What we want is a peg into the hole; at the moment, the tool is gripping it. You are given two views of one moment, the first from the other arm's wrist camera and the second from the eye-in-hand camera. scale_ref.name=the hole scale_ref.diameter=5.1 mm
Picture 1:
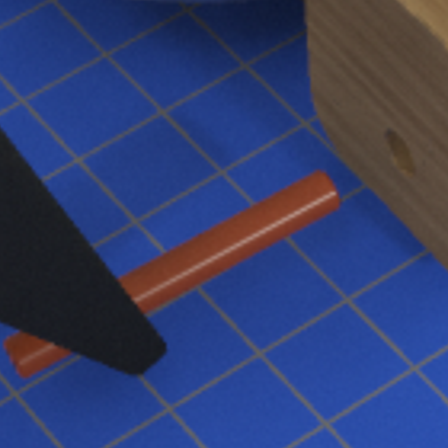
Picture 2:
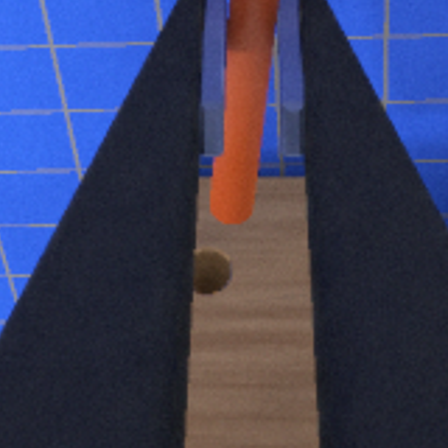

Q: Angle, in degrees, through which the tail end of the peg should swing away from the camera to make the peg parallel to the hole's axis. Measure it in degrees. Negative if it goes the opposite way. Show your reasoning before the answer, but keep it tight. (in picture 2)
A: If it were straight, the peg would be seen about 31° from end-on
It's seen about 37° from end-on
Its tail end leans 37 - 31 = 6° away from the camera, so its tip points towards the camera
So: -6

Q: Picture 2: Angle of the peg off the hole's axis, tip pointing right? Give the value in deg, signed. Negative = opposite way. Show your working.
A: Tip at (231,207)
30 mm back along its center line: (252,11)
If it were straight, that would be at (228,37)
The difference has a component of 25.7 px right
At about 10.4 px/mm, that's 25.7 / 10.4 = 2.5 mm
Its tail end leans asin(2.5 / 30) = 5° that way, so its tip points left
So: -5

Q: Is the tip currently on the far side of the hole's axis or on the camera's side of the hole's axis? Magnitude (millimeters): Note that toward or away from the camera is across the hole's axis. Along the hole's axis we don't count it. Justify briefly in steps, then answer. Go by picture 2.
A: Picture 2: tip at (231,207), hole at (207,270)
Picture 1: tip at (331,187), hole at (399,153)
Let g be the gap along the axis, d the offset away from picture 2's camera, and s the offset to the right in picture 2
s ≈ 2.8 mm
In picture 2 it looks 6.2 mm out along the axis: 0.48 g + 0.88 d - 0.01 s = 6.2
In picture 1 it looks 8.3 mm out along the axis: 0.93 g + 0.29 d + 0.23 s = 8.3
Solving: g = 7.3 mm, d = 3.1 mm
So: far side, 3.1 mm
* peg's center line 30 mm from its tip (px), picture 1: (90,318)
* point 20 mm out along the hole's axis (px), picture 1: (245,236)
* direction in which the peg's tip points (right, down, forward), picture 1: [0.86, -0.47, 0.19]
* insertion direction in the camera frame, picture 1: [0.83, -0.45, 0.32]
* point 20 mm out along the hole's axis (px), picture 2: (203,168)
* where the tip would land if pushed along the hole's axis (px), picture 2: (231,243)
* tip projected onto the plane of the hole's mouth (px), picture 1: (386,158)
